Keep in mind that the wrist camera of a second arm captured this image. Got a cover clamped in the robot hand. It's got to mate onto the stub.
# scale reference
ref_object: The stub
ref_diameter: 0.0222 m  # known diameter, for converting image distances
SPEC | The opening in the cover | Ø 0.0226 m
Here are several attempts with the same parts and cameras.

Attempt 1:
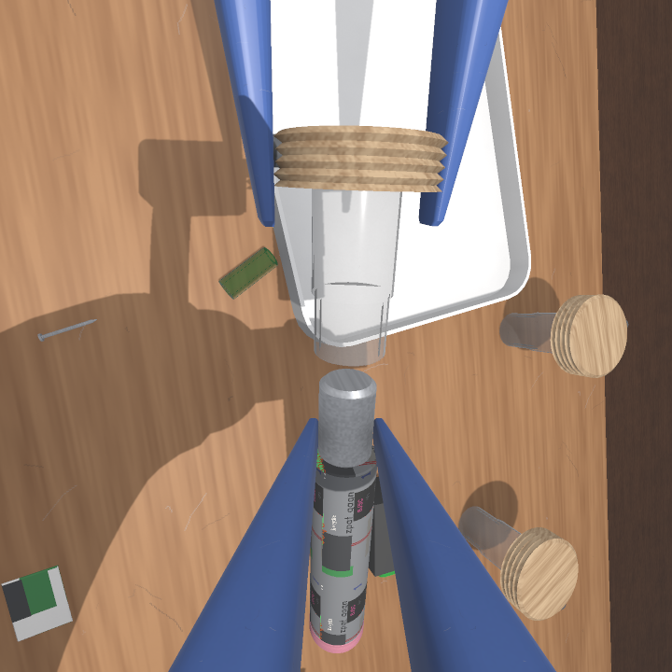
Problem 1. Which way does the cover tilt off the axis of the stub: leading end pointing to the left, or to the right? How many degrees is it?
0°

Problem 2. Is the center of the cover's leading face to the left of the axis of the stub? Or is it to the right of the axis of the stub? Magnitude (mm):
0.0 mm
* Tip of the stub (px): (348,379)
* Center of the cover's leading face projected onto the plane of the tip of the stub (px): (348,379)

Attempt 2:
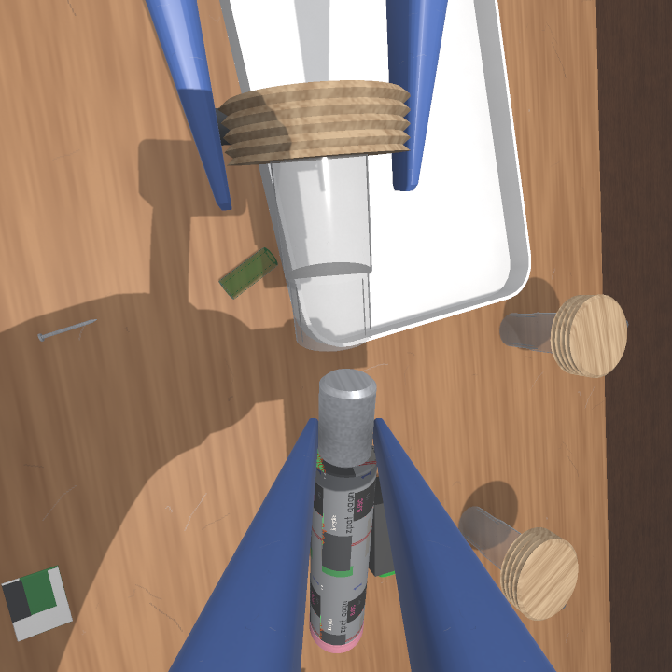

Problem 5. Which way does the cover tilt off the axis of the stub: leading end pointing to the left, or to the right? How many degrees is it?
Right, 6°

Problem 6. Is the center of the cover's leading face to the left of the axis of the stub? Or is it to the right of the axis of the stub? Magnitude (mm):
Left, 5.9 mm
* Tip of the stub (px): (348,379)
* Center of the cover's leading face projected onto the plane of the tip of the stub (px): (332,386)

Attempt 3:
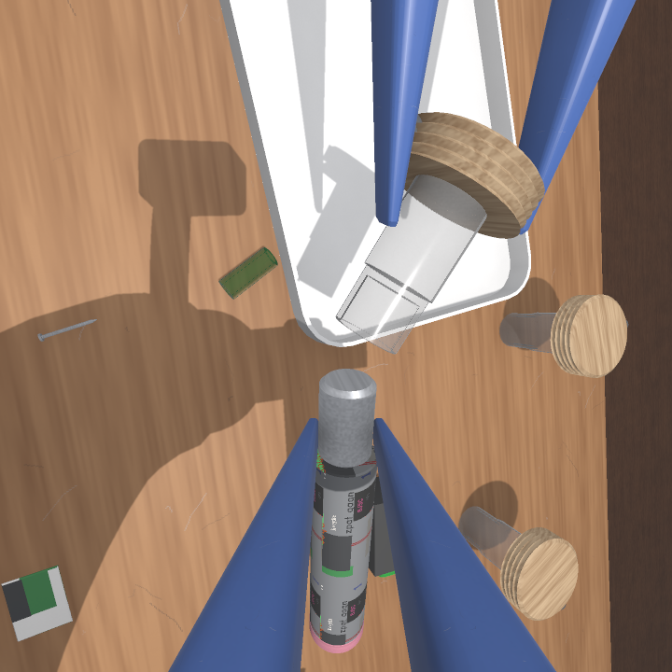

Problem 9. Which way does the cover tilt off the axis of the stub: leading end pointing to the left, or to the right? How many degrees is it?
Left, 28°

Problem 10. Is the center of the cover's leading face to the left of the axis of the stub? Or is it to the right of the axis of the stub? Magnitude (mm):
Right, 5.6 mm
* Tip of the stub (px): (348,379)
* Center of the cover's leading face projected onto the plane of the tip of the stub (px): (362,377)

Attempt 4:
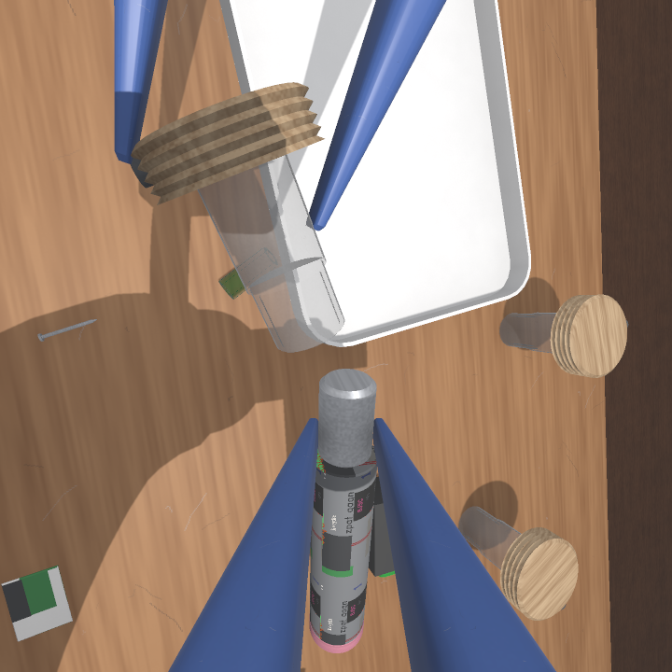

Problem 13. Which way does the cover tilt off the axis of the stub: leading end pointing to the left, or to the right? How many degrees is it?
Right, 21°

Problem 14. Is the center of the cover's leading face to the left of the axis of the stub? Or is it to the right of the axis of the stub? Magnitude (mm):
Left, 14.5 mm
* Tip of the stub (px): (348,379)
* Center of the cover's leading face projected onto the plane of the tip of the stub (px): (310,380)
